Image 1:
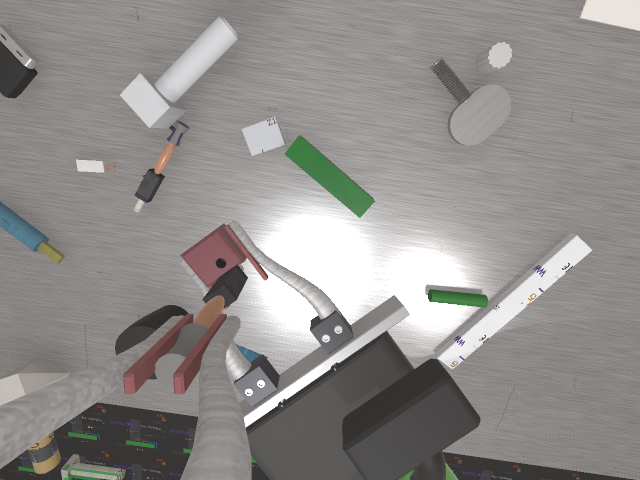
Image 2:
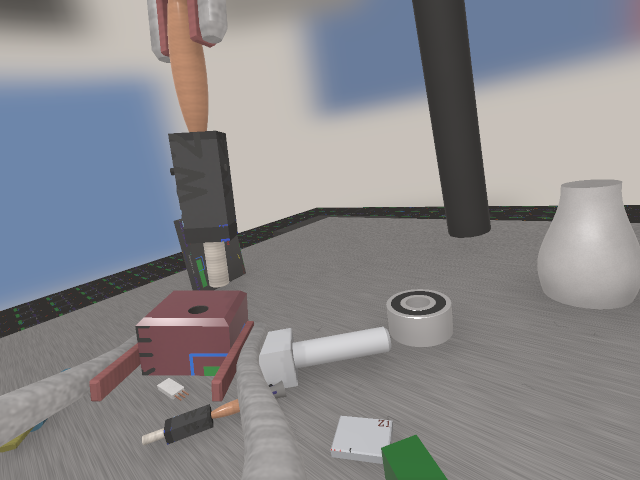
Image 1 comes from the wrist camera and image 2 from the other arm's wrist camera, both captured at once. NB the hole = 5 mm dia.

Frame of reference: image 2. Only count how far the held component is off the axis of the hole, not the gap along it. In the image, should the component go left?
Yes

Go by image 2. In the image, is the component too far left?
No

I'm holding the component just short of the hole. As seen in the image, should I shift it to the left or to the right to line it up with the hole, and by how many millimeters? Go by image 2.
To the left, 5.7 mm

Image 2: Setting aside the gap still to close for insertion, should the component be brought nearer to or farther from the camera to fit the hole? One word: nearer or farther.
farther

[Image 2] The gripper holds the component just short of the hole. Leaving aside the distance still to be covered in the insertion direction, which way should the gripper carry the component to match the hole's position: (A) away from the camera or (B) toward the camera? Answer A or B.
A

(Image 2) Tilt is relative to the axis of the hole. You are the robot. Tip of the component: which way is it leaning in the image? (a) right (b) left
a
